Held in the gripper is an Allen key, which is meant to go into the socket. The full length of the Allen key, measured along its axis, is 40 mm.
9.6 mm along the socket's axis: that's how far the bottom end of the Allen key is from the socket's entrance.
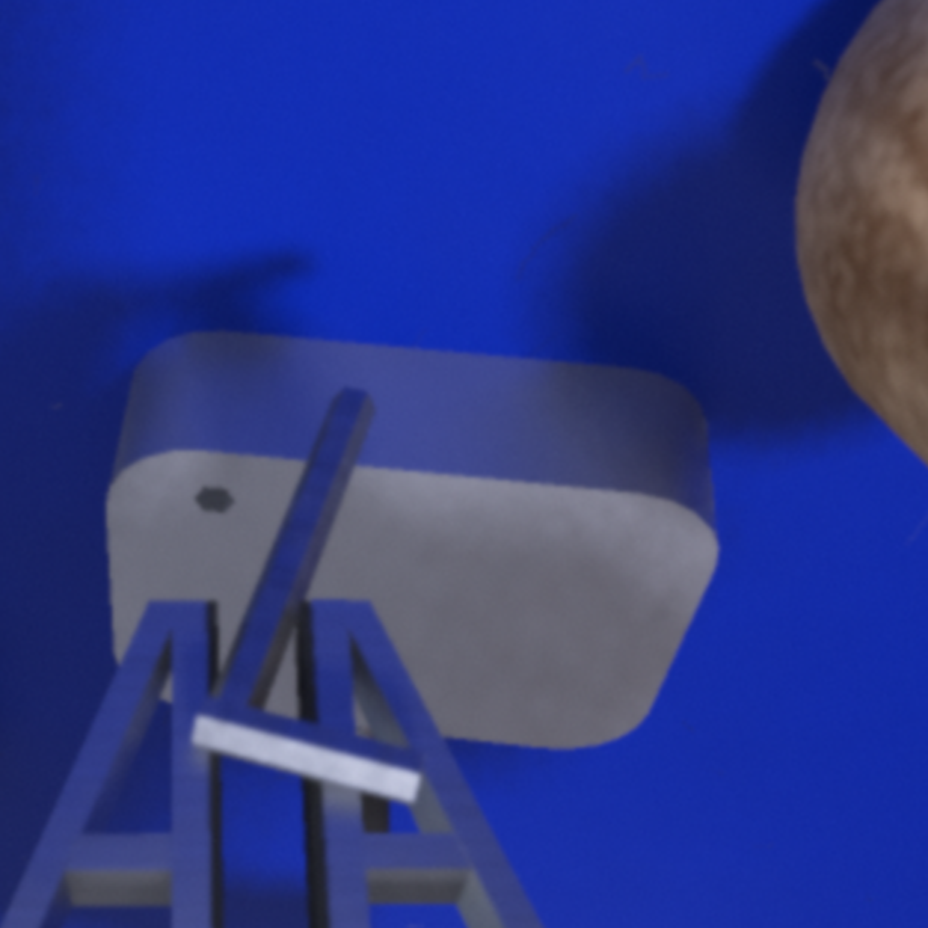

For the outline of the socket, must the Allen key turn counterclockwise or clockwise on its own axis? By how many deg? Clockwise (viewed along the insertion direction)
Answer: Can't tell exactly from this view: somewhere between 23° clockwise and 6° counterclockwise. A closer look or another angle would help.
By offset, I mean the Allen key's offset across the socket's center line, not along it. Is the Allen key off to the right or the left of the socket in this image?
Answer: The right
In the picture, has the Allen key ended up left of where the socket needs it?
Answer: No
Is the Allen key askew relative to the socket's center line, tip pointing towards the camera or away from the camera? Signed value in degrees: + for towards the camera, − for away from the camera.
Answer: -8
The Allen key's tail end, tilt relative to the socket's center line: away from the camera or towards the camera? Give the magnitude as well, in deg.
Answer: towards, 8°
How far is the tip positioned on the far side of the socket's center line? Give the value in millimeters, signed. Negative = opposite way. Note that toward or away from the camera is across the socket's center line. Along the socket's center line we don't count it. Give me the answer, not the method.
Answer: -26.2
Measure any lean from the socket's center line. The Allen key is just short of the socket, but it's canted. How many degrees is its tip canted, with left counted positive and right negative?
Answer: -11°
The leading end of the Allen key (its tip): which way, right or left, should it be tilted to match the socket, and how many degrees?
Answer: Left, 11°
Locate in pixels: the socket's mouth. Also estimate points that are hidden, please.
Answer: (214, 499)
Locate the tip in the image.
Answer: (354, 403)
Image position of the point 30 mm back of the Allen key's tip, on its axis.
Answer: (258, 649)
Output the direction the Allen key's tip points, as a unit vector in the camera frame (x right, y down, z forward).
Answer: [0.32, -0.67, 0.67]
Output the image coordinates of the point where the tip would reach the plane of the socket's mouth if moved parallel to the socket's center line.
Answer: (361, 324)
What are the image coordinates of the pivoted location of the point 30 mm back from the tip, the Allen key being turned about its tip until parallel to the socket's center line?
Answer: (328, 699)
